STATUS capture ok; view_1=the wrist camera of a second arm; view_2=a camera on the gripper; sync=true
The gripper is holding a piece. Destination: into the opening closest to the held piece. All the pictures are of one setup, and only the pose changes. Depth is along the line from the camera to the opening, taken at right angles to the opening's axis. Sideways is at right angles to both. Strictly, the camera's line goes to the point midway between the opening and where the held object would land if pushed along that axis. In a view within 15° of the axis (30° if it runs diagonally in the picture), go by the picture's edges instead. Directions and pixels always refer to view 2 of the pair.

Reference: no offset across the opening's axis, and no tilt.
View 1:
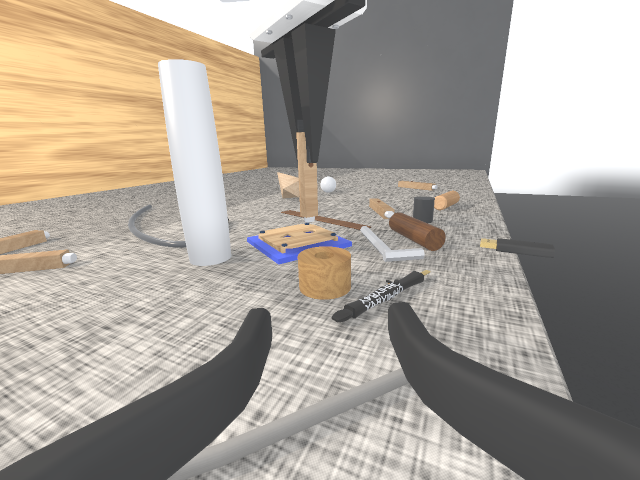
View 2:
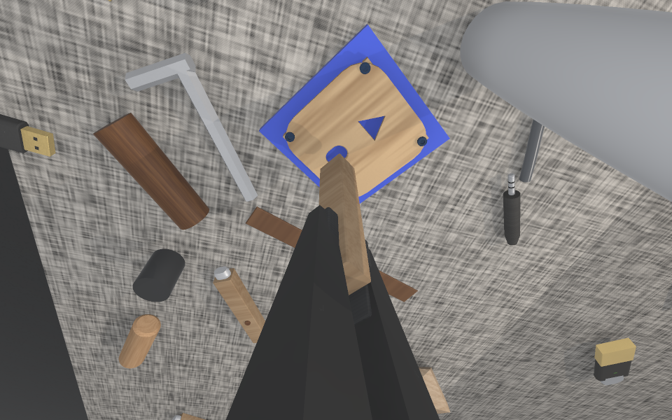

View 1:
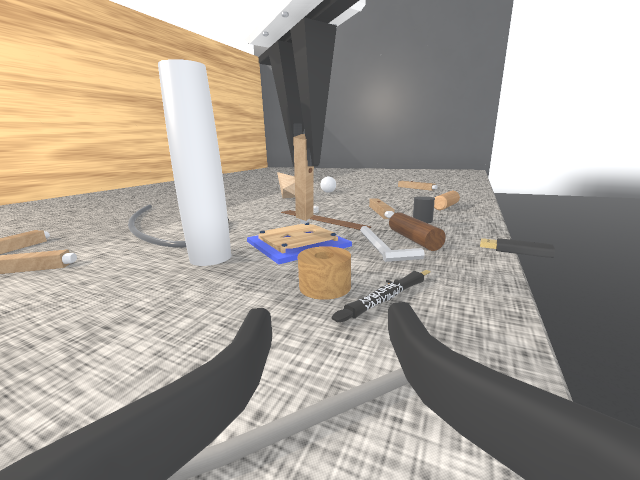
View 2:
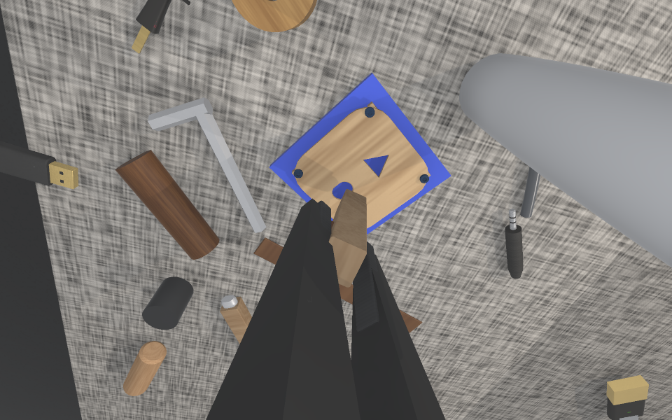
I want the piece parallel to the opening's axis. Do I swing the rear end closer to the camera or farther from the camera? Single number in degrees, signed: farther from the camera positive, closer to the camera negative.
16
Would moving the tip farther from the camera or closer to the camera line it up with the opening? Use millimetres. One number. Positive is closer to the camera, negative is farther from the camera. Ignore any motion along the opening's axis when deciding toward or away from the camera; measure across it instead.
1.9
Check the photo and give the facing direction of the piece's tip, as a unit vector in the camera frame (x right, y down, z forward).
[0.09, -0.25, 0.96]

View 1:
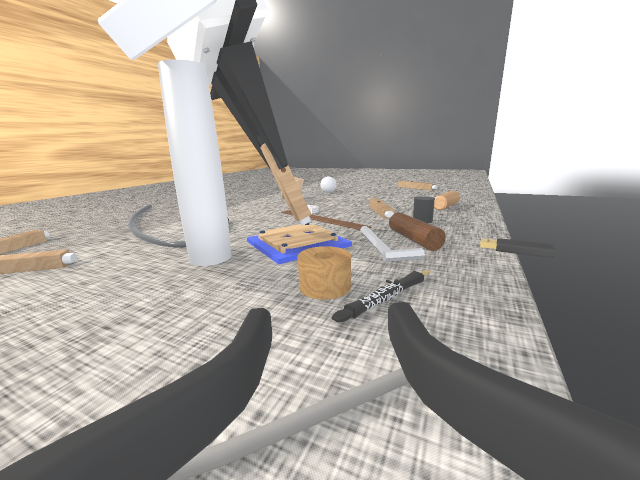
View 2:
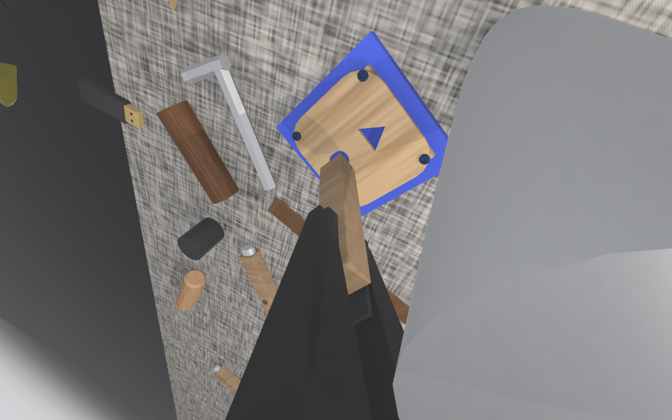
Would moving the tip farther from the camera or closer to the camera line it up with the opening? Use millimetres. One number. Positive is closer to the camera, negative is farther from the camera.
-3.5
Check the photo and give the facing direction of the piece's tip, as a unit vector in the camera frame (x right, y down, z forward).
[-0.02, -0.57, 0.82]

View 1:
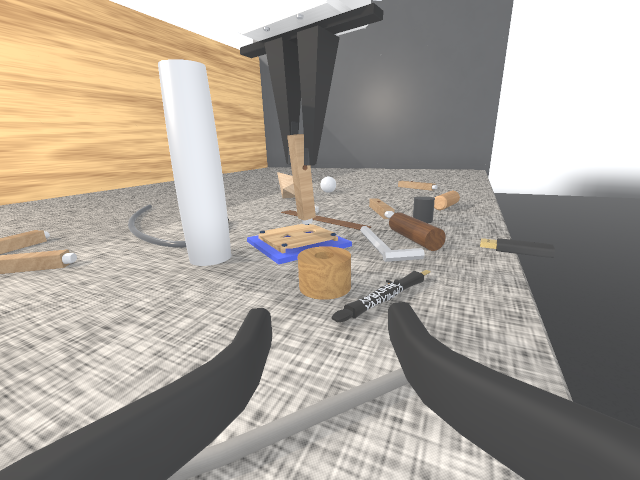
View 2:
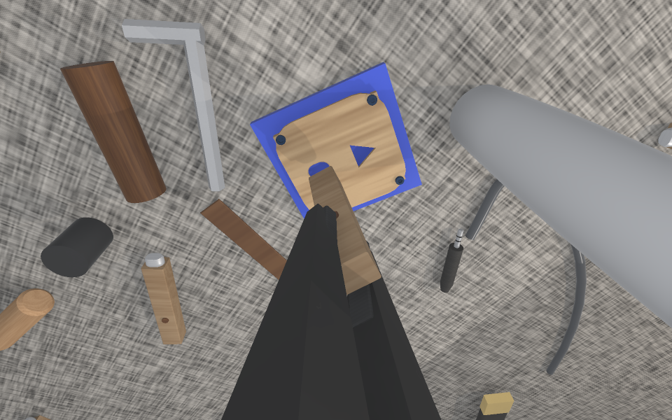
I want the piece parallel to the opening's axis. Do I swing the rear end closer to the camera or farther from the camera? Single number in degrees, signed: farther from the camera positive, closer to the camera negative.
4
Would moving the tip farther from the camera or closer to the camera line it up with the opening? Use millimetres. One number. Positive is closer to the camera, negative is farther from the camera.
-0.5
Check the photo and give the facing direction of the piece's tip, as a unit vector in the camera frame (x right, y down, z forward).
[-0.15, -0.46, 0.87]
